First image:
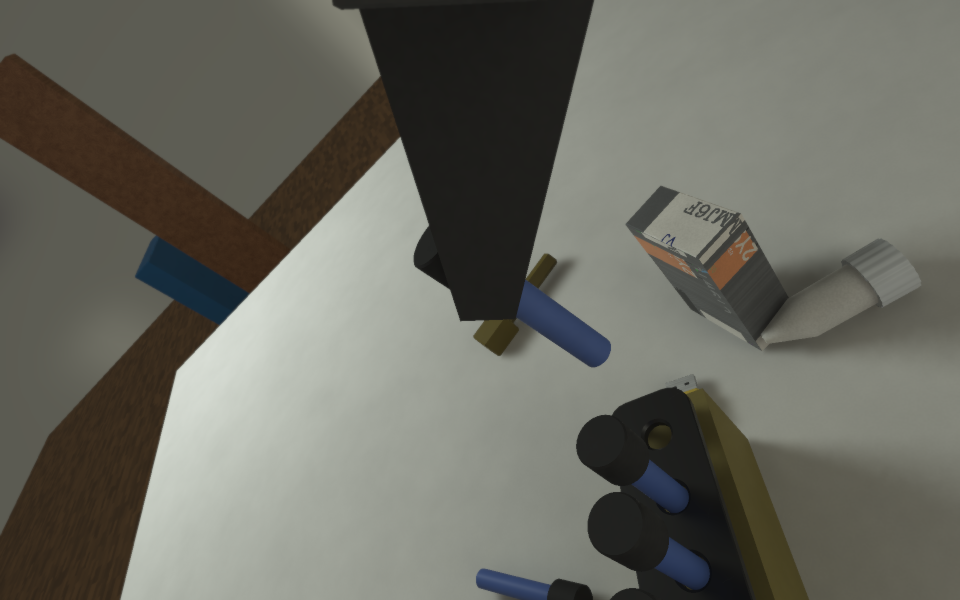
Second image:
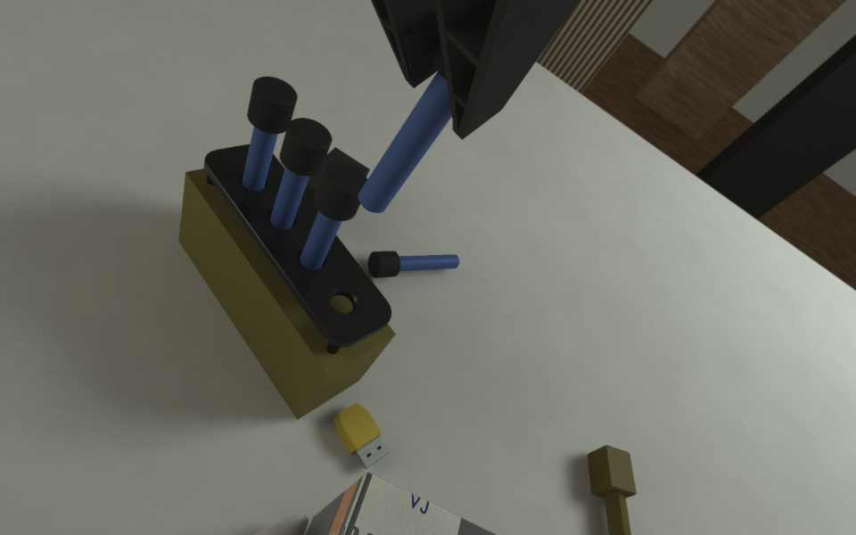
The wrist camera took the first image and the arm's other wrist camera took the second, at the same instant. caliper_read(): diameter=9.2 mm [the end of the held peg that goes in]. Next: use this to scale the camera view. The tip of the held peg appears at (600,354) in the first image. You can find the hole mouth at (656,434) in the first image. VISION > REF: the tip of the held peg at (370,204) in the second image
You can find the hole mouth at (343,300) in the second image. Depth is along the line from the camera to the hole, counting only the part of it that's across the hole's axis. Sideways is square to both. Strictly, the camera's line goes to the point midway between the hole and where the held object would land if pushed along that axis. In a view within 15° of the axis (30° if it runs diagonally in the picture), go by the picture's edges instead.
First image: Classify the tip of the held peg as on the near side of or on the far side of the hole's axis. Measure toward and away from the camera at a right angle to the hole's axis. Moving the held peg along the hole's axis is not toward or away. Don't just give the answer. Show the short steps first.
The first image: tip at (600,354), hole at (656,434)
The second image: tip at (370,204), hole at (343,300)
Let g be the gap along the axis, d the offset away from the first image's camera, and s the offset downward in the first image
s ≈ -6.5 mm
In the first image it looks 24.9 mm out along the axis: 0.55 g + 0.84 d + 0.02 s = 24.9
In the second image it looks -7.5 mm across the axis (right is positive): 1.0 d = -7.5
Solving: g = 57.0 mm, d = -7.5 mm
Final answer: Near side
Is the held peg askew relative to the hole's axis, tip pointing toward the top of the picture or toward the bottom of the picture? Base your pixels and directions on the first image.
Up
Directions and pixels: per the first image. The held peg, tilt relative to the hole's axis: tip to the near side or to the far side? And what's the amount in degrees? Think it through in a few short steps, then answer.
If it were straight, the held peg would be seen about 42° from end-on
It's seen about 48° from end-on
Its tail end leans 48 - 42 = 6° to the far side, so its tip points to the near side
Final answer: Near side, 6°
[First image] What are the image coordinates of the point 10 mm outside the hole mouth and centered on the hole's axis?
(643,422)
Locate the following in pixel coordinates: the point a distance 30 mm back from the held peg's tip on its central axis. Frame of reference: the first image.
(525,302)
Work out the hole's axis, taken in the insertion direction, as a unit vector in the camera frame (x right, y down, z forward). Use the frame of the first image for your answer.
[0.63, 0.53, 0.57]
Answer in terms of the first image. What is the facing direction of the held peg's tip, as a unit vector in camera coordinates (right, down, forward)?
[0.74, 0.48, 0.48]
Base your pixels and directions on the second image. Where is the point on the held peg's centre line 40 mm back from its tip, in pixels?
(443,96)
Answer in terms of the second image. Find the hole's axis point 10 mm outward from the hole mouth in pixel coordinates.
(351,287)
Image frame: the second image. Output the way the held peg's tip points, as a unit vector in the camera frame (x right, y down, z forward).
[-0.53, 0.59, 0.61]
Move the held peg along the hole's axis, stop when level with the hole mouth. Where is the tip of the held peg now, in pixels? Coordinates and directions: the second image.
(319,303)
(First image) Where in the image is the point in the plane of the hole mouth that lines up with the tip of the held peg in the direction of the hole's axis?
(684,434)
